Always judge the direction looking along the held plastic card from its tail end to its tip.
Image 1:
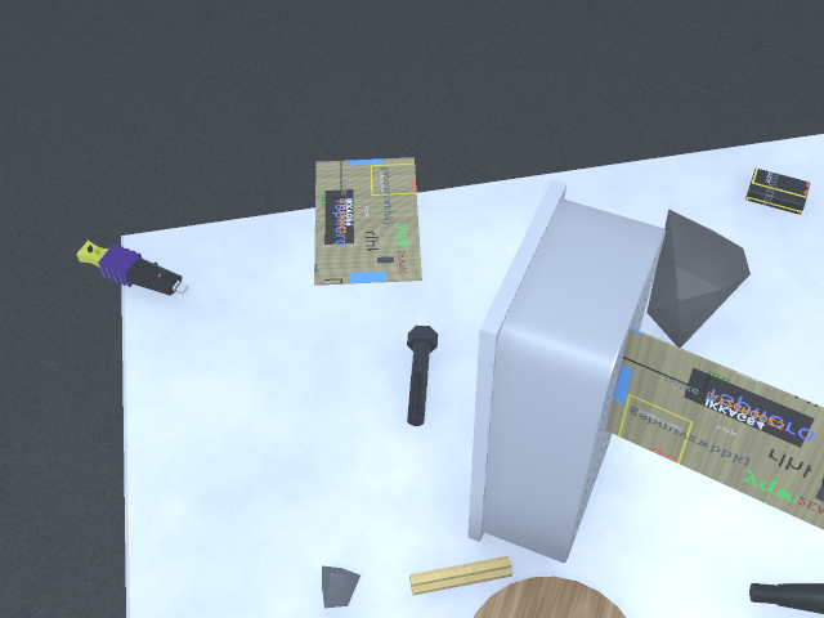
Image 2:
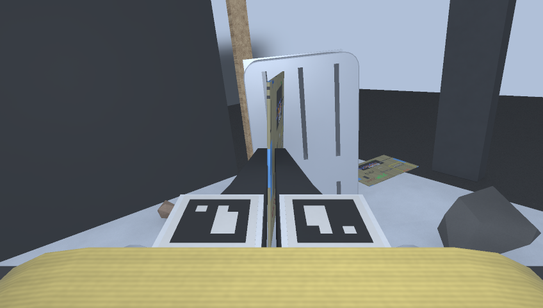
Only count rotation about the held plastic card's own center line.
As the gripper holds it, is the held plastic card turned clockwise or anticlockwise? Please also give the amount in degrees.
0°
